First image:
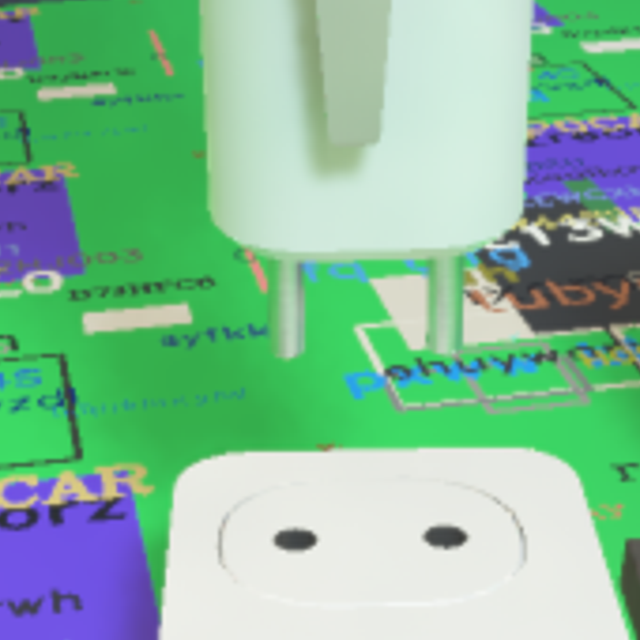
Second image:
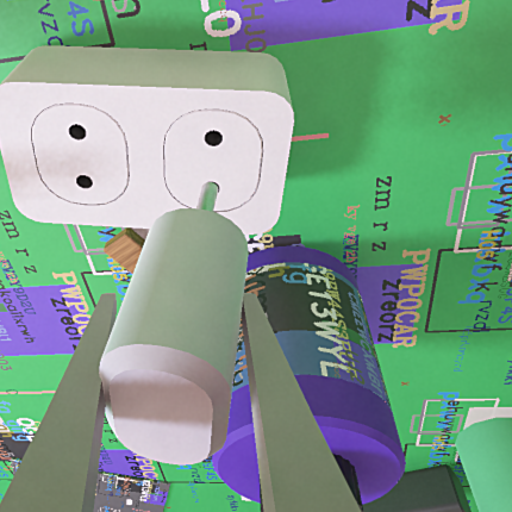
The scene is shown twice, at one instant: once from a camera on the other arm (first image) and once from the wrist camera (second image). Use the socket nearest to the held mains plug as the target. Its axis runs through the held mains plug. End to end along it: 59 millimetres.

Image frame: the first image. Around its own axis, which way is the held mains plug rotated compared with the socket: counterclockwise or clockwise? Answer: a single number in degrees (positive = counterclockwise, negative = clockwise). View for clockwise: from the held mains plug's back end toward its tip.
0
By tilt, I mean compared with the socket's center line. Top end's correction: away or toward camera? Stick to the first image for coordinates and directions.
away
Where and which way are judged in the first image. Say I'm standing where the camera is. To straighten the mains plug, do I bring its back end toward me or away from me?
Away
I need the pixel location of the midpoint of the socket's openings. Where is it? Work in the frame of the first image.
(370, 538)
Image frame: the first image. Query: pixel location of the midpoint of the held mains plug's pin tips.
(365, 349)
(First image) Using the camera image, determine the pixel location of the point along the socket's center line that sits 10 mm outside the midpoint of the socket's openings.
(369, 469)
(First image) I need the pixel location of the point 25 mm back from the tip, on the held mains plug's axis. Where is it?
(365, 163)
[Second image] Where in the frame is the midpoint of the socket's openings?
(212, 164)
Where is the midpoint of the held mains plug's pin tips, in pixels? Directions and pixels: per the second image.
(208, 215)
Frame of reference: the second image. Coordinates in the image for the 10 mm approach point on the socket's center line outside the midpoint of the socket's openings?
(211, 182)
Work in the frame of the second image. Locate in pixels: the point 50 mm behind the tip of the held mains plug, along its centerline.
(171, 376)
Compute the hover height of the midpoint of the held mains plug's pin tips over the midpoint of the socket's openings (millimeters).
26.5 mm
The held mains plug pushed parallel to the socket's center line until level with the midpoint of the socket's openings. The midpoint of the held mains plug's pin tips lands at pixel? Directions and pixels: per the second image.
(212, 163)
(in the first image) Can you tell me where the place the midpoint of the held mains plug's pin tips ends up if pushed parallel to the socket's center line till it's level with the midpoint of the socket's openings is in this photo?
(367, 538)
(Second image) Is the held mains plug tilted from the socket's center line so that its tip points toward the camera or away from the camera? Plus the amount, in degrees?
0°
